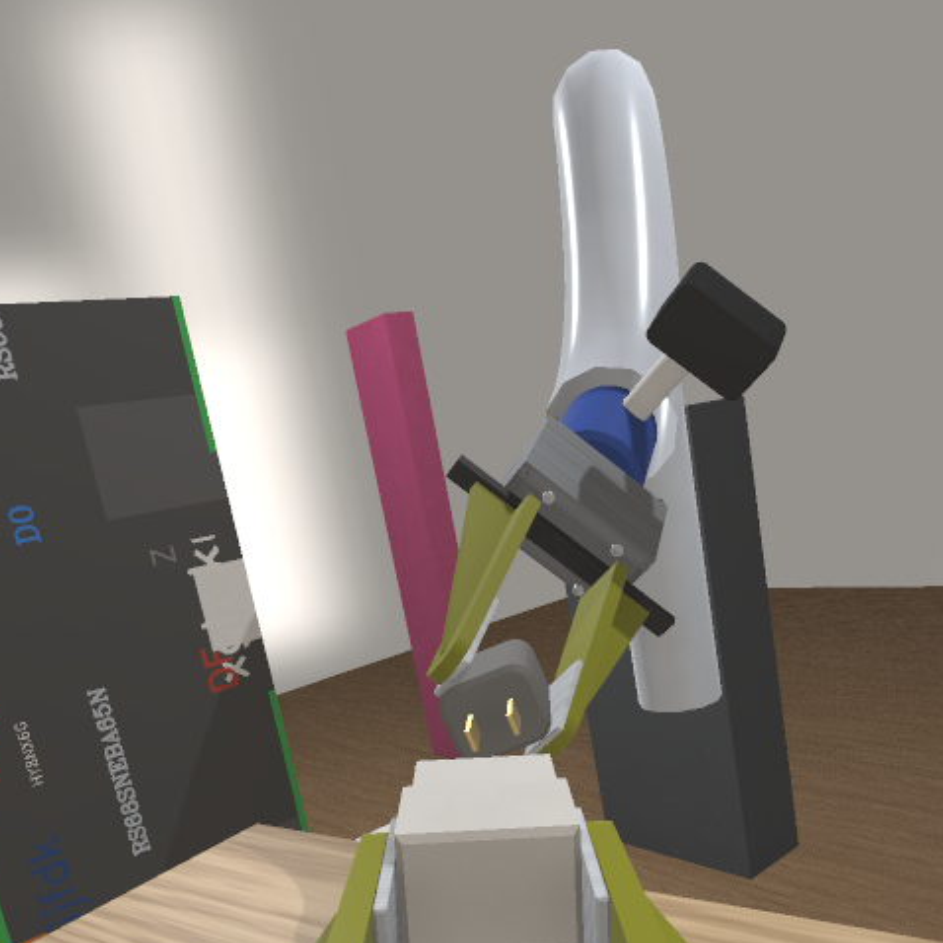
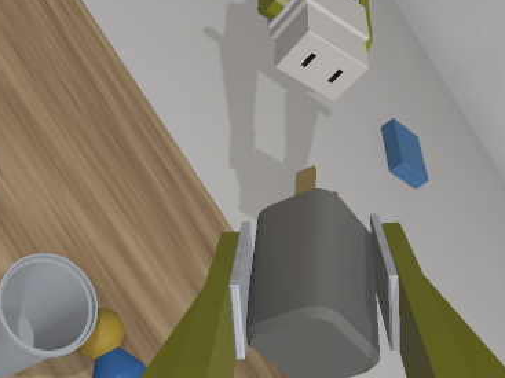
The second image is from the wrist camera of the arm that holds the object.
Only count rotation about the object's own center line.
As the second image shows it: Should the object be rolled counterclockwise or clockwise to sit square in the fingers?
Clockwise
